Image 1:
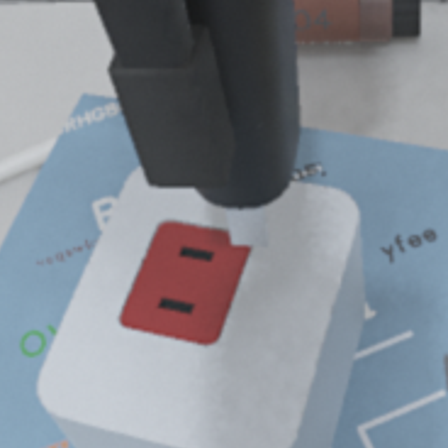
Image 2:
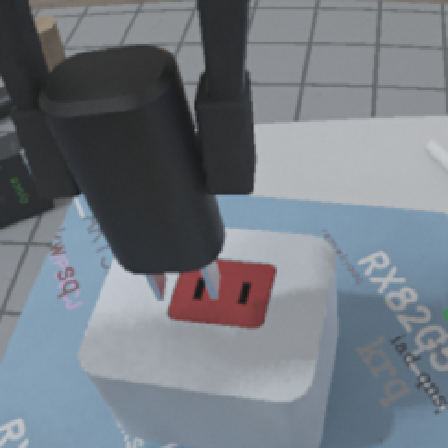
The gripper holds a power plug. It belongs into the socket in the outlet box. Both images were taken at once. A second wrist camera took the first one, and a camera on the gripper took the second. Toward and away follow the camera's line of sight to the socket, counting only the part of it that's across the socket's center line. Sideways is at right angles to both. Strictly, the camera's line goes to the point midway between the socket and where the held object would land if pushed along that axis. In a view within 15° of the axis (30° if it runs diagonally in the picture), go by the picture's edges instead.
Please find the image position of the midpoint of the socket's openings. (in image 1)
x=186, y=279
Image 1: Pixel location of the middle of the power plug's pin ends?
x=256, y=212
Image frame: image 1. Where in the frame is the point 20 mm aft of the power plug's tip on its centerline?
x=245, y=140
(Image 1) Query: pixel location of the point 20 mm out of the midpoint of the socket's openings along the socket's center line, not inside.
x=166, y=220
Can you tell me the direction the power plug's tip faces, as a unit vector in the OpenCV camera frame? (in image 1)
[-0.08, 0.57, 0.82]
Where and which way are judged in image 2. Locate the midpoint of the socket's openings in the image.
x=221, y=291
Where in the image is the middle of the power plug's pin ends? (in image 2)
x=189, y=289
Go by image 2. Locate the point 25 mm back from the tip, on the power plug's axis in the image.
x=161, y=221
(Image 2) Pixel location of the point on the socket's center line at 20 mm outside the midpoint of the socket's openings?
x=209, y=244
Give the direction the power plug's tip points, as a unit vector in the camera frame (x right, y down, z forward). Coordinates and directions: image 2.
[0.07, 0.56, 0.82]
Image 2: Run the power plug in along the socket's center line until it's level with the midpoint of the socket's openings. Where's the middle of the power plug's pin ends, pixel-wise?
x=208, y=348
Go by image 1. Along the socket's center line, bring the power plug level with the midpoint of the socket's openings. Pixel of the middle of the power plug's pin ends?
x=273, y=293
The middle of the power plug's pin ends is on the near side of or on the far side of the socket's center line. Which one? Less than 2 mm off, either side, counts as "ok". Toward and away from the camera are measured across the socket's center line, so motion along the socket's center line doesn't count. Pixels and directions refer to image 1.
Near side
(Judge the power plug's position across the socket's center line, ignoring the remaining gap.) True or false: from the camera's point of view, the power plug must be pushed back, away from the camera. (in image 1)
True
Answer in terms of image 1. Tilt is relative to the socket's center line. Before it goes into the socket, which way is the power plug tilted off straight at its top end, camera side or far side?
Camera side
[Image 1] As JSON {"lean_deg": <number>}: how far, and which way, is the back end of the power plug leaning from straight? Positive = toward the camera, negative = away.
{"lean_deg": 3}
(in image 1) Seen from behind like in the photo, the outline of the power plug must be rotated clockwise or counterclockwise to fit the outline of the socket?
clockwise
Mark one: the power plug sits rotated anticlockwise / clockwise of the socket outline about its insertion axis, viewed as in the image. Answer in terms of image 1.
anticlockwise
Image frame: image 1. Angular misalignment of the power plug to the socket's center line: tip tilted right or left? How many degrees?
1 degree left
